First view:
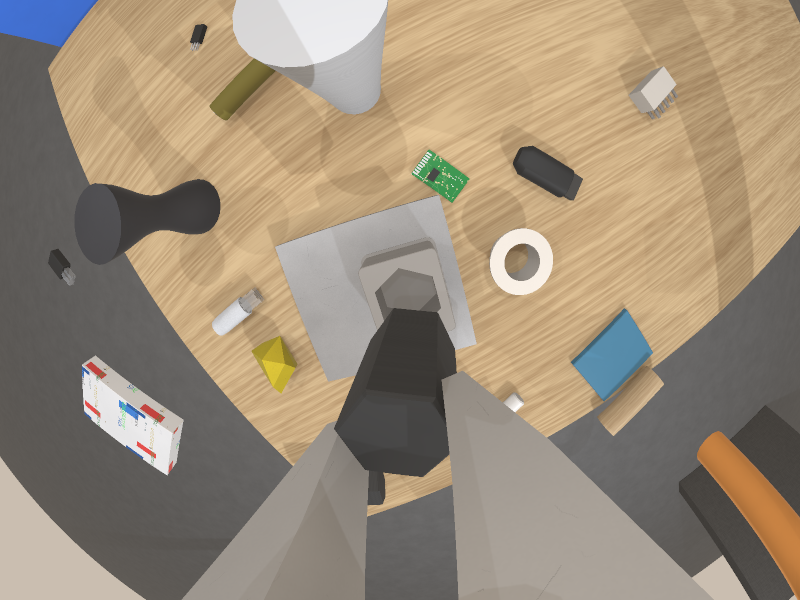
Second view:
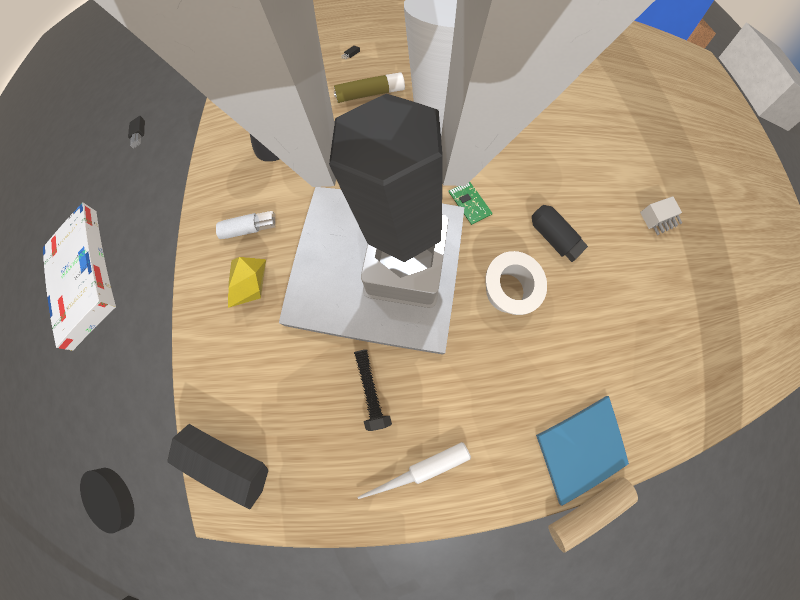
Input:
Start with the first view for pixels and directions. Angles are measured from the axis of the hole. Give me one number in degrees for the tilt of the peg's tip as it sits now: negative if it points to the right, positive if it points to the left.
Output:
-6°
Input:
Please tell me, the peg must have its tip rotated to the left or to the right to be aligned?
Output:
To the left.
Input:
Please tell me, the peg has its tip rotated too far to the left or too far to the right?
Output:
Too far to the right.
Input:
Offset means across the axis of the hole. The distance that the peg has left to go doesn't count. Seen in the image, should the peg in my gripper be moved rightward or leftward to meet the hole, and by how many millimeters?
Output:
Leftward, 1.4 mm
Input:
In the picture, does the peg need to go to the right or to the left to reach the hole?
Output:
It needs to go to the left.
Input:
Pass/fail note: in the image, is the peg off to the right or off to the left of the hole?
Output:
Off to the right
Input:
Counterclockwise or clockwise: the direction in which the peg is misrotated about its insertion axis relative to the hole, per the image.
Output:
counterclockwise
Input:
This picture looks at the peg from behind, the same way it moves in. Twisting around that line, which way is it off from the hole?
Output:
Counterclockwise.
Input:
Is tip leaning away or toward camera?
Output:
toward
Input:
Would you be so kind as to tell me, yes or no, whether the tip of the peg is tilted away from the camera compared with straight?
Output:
No
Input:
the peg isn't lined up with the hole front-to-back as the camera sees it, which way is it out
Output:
back, away from the camera
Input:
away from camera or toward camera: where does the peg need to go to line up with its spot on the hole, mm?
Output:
toward camera, 6.6 mm
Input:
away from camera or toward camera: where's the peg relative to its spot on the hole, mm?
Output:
away from camera, 6.6 mm
